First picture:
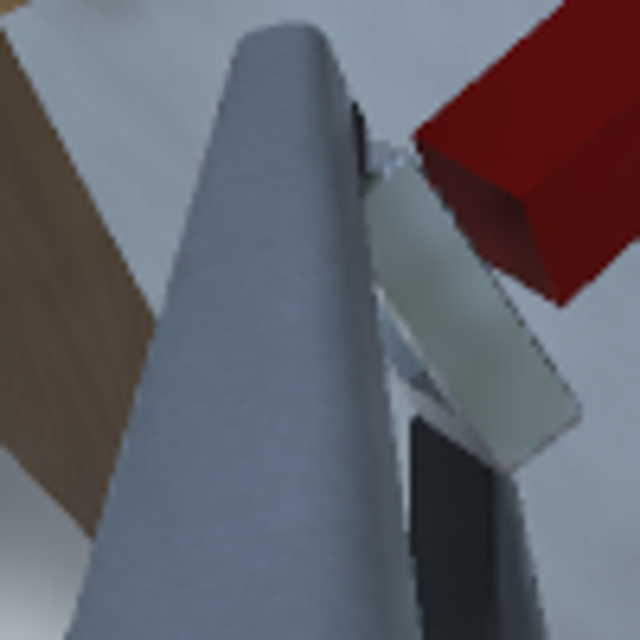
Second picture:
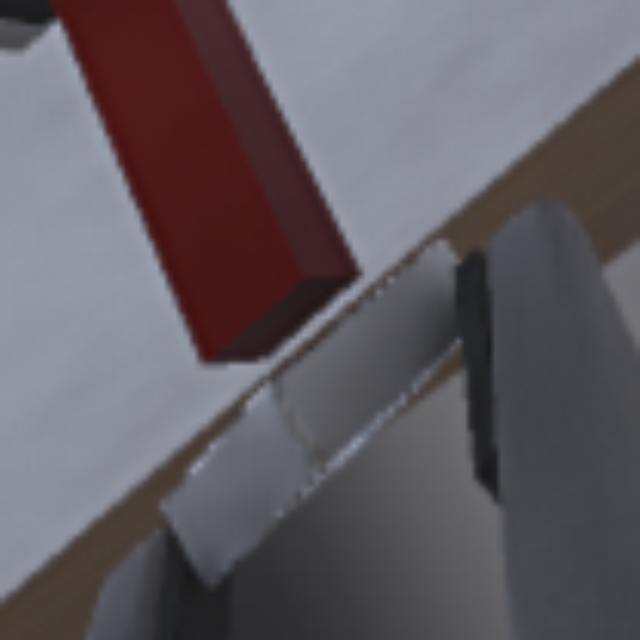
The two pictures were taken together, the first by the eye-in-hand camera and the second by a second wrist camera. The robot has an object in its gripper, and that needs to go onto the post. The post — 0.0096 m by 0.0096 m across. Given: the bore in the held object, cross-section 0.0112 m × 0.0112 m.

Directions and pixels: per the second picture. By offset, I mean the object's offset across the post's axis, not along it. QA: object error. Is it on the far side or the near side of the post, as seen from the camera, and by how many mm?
Near side, 0.7 mm
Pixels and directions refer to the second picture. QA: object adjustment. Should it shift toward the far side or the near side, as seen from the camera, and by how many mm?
Far side, 0.7 mm
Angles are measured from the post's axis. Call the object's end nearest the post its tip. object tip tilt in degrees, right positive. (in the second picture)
-7.2
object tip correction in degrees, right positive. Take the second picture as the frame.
7.2
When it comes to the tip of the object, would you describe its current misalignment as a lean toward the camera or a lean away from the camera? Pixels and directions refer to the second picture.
Toward
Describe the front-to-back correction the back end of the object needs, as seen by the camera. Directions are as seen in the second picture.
Leaning toward the camera
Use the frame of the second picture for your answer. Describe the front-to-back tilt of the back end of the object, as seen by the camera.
Leaning away from the camera
